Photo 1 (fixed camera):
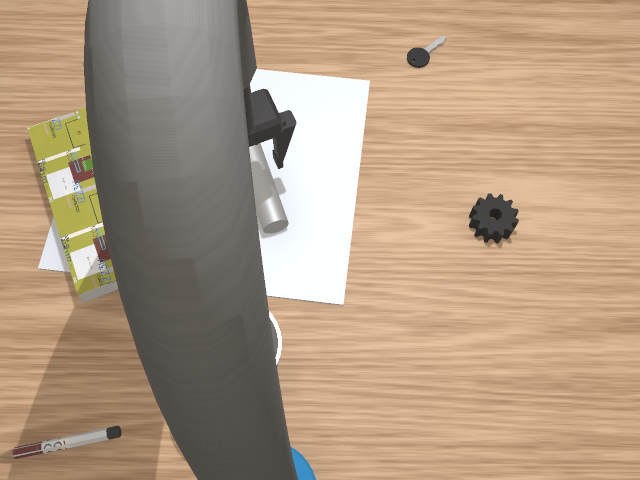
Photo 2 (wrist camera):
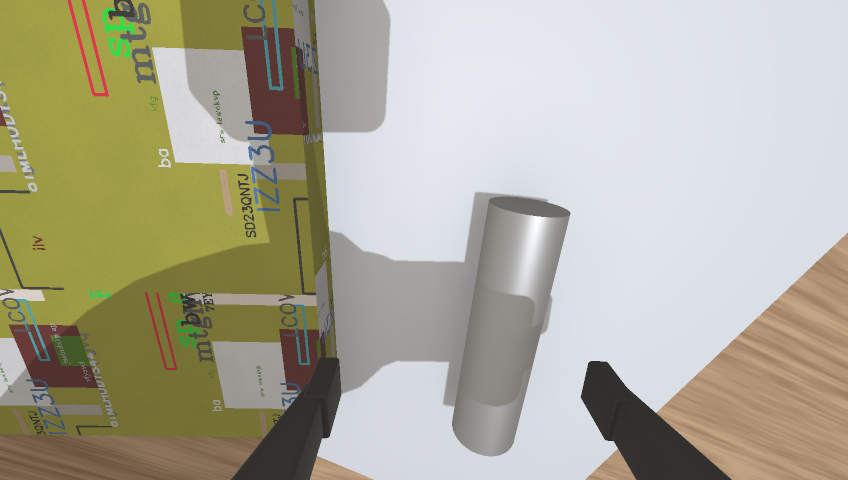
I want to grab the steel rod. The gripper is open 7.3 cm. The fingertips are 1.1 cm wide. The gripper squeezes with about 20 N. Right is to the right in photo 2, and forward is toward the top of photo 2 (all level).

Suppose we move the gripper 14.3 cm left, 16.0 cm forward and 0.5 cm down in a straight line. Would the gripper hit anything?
No.
